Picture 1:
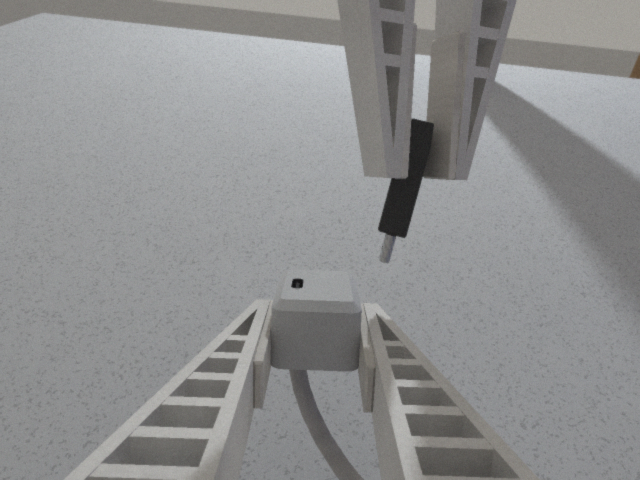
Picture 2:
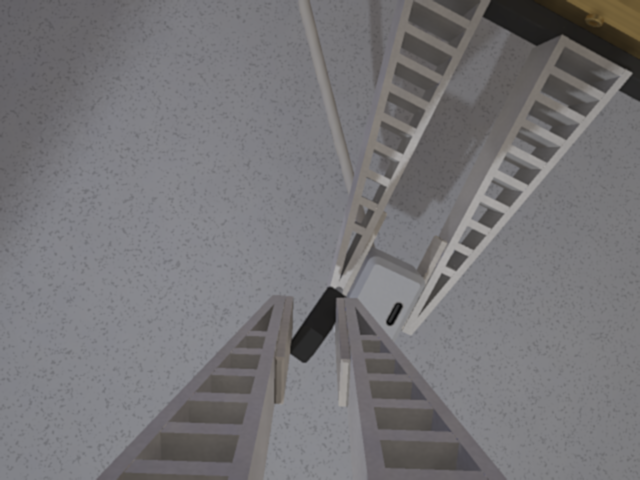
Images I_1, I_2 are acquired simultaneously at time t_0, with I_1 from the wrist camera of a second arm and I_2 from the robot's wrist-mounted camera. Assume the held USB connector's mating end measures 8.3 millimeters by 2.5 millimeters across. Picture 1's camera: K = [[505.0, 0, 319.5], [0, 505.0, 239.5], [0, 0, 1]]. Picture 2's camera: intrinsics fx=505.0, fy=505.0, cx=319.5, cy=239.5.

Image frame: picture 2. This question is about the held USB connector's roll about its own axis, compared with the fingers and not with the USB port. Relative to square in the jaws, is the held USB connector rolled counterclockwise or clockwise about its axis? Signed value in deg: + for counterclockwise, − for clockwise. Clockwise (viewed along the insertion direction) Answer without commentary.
-30

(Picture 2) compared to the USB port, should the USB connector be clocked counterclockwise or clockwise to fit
counterclockwise

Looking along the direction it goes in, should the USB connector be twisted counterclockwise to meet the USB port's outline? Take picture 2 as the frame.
Yes.

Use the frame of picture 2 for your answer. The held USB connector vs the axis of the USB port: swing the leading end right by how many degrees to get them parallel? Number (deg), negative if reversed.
-14

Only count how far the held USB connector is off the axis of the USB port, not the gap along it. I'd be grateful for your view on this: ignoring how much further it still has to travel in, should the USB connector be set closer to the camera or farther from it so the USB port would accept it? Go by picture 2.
farther

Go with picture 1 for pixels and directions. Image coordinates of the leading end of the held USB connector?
(383,261)

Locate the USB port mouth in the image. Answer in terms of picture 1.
(297,283)

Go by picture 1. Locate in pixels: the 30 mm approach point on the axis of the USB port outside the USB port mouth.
(300,161)

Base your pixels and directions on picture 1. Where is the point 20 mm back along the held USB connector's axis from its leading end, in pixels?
(404,183)

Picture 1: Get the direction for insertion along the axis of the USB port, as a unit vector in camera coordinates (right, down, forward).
[-0.04, 0.98, 0.20]

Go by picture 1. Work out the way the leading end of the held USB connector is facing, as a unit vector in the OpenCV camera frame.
[-0.25, 0.96, 0.07]

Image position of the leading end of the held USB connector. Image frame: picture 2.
(334,297)

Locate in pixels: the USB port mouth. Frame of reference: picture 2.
(394,314)

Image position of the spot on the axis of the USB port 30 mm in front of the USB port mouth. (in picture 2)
(413,353)

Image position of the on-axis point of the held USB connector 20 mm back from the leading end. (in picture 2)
(319,321)

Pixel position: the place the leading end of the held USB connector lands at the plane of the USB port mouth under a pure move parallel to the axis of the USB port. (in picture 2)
(333,291)

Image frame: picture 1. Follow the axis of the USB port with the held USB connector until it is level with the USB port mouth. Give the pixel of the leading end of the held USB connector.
(382,284)

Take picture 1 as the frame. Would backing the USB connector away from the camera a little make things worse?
Yes

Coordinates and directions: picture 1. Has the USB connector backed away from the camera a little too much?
Yes
